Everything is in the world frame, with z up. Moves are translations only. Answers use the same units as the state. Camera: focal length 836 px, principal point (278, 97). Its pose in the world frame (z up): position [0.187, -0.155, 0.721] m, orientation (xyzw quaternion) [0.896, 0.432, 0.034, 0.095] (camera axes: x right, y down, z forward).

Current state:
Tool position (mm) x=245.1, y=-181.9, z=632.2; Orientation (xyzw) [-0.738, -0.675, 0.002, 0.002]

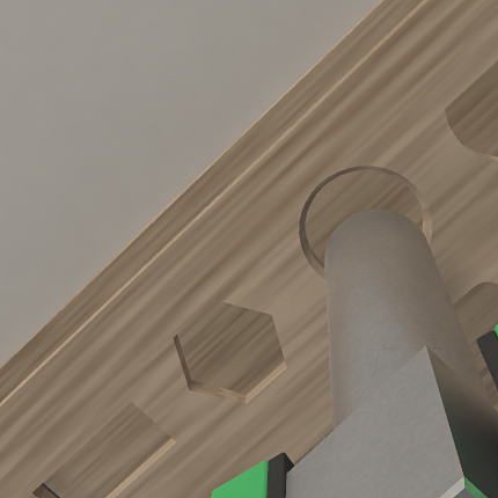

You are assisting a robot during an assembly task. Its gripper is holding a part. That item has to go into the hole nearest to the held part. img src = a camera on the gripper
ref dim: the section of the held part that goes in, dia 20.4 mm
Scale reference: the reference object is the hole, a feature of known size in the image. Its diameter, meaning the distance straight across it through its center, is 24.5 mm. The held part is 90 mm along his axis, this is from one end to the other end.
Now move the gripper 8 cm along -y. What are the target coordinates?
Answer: x=245.1, y=-261.9, z=632.2

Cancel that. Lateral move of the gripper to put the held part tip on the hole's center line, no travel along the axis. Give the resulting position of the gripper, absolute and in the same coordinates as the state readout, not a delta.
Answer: x=242.2, y=-181.6, z=632.2
